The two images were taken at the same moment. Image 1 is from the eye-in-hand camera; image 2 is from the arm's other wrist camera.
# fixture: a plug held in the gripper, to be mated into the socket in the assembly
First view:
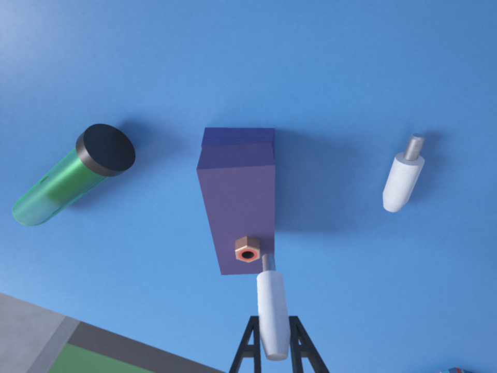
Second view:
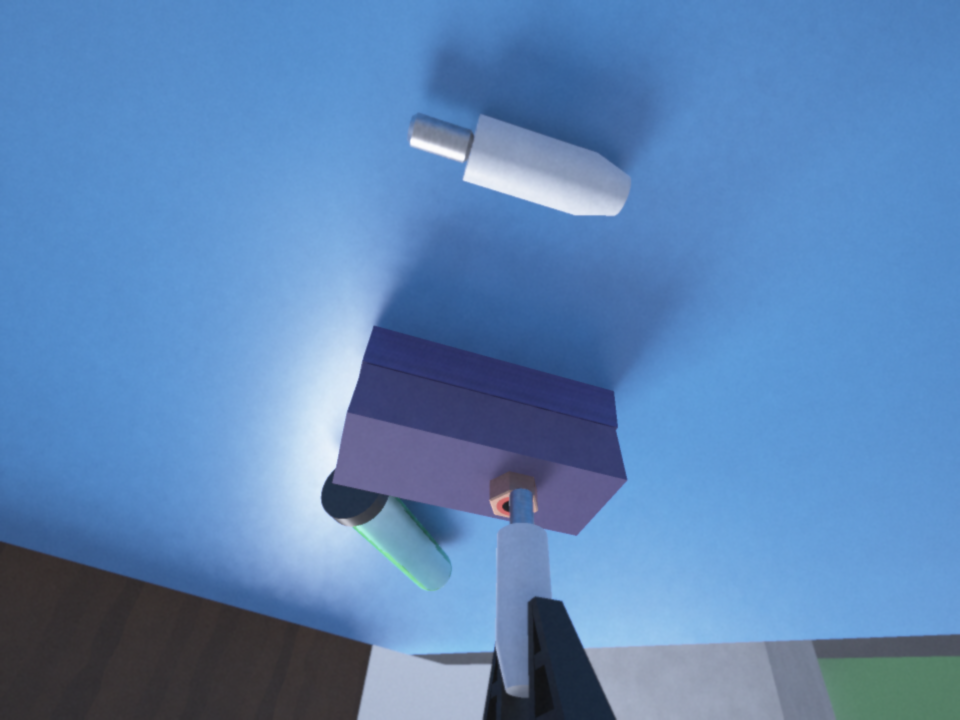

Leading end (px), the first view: [268, 255]
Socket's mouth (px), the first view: [247, 254]
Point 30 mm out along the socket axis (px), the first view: [248, 322]
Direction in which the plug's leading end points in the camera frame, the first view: [0.00, -0.63, 0.78]
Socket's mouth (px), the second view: [513, 506]
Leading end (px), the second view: [520, 492]
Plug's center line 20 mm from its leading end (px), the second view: [523, 577]
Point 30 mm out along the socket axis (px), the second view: [516, 637]
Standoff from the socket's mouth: 2 mm
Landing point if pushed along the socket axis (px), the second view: [520, 484]
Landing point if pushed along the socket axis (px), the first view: [267, 251]
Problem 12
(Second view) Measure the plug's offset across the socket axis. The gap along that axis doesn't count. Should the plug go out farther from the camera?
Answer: Yes
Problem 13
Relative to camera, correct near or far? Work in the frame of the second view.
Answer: Far
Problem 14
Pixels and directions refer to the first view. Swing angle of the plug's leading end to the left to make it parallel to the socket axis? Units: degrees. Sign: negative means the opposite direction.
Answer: 0
